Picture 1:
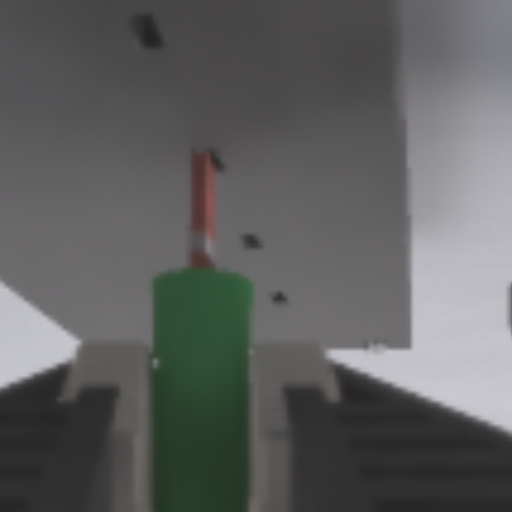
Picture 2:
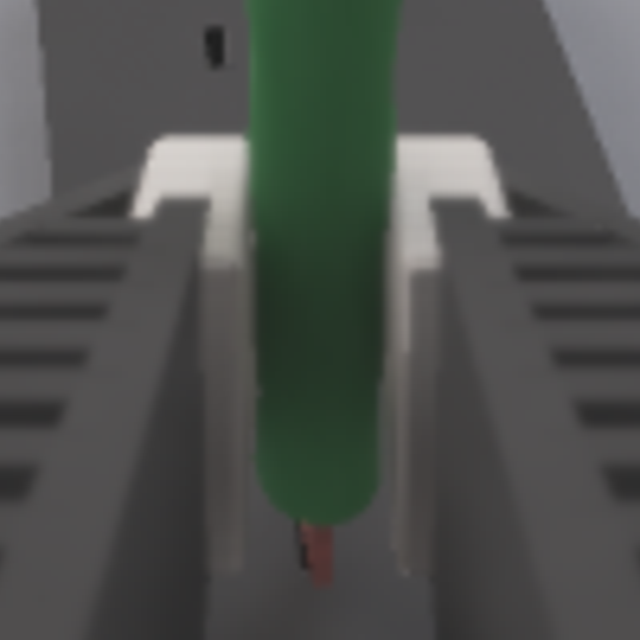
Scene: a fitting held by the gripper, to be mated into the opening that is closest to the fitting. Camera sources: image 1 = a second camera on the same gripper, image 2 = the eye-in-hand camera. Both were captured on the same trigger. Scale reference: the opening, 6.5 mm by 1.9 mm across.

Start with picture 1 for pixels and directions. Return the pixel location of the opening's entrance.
[209, 161]
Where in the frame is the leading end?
[203, 162]
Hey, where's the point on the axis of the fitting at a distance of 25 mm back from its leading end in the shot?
[201, 431]
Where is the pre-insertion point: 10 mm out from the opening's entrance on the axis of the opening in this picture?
[208, 265]
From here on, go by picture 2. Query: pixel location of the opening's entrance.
[309, 534]
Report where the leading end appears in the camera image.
[316, 556]
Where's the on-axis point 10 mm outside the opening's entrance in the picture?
[310, 451]
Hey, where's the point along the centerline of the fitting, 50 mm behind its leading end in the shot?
[322, 41]
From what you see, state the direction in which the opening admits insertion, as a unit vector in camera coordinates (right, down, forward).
[-0.01, 0.72, 0.69]
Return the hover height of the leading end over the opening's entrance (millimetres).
1.0 mm
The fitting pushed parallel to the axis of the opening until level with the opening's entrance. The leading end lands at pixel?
[316, 564]
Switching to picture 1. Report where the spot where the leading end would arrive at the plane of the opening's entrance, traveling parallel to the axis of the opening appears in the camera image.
[203, 152]
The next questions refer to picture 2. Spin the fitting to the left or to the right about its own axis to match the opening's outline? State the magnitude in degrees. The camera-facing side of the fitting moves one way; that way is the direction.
Right, 0.3 deg
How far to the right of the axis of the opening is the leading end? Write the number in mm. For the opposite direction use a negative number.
0.6
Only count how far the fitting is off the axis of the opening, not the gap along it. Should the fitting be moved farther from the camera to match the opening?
Yes
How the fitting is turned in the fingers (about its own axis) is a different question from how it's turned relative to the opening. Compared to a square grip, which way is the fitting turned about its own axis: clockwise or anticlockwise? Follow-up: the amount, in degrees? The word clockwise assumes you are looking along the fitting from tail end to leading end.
Anticlockwise, 8.6 deg
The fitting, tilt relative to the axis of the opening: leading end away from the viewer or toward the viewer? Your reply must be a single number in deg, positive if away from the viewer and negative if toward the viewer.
0.0
